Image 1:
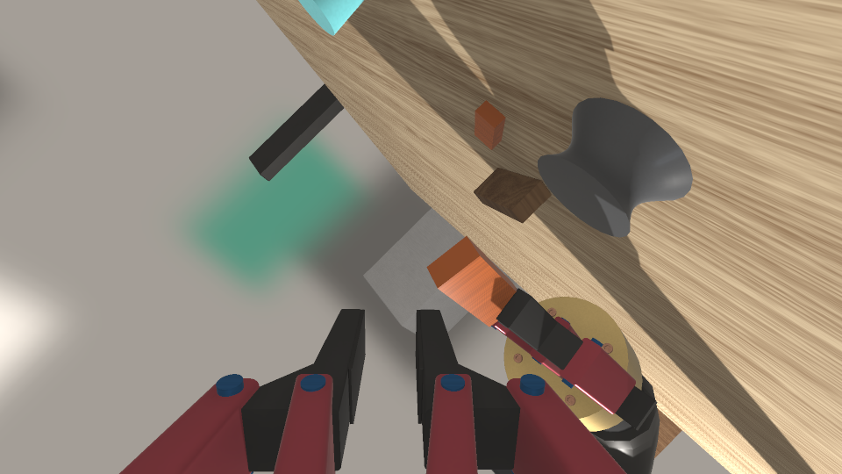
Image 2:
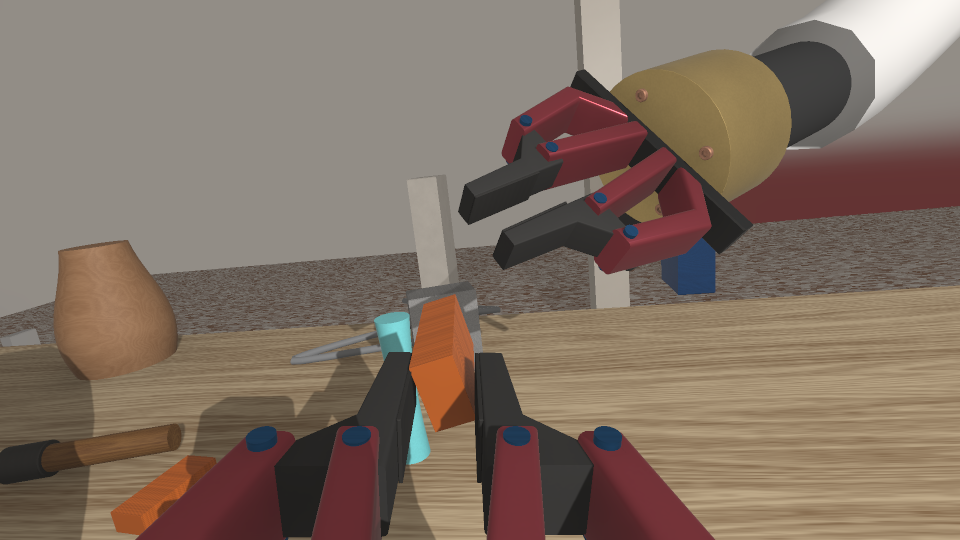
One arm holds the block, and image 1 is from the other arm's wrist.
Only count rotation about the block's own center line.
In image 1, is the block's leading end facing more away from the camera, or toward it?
toward
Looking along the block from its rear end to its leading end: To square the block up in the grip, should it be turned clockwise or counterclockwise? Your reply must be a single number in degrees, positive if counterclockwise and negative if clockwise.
-19.4
